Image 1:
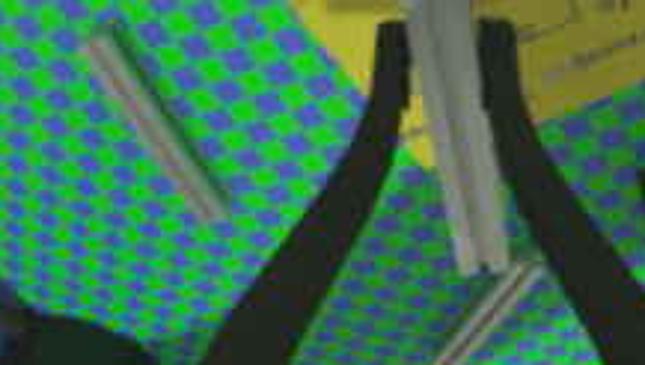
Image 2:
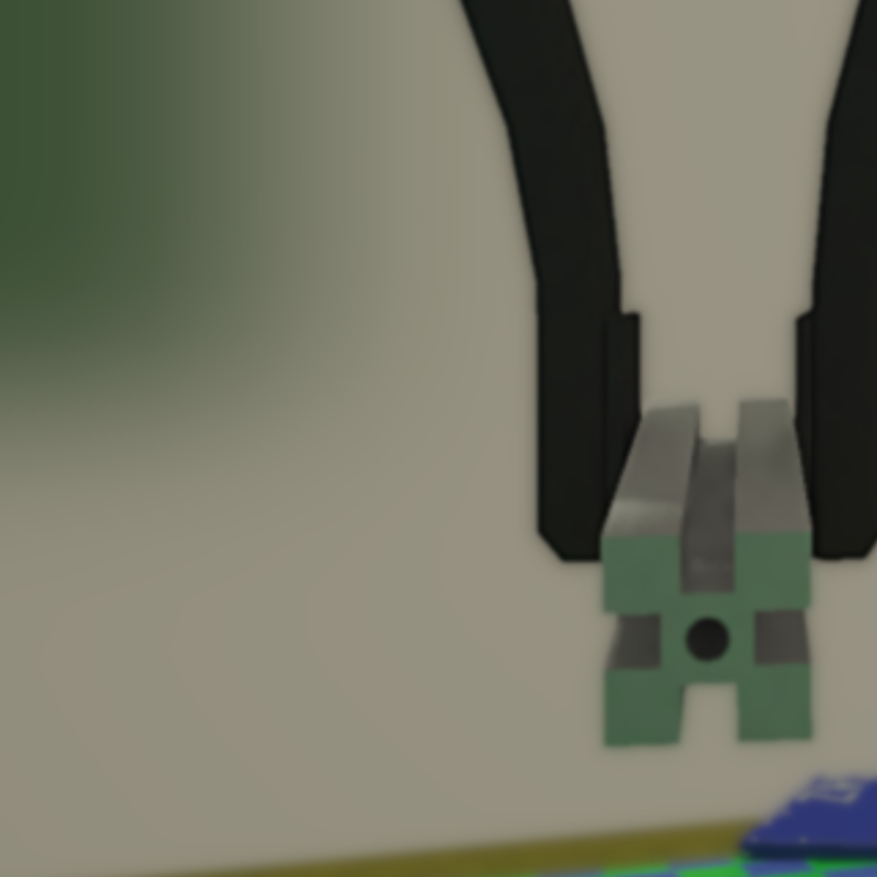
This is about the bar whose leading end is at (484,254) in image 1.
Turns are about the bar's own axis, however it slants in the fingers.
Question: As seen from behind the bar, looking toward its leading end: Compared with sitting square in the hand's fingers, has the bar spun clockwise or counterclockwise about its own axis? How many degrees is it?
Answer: 0 degrees
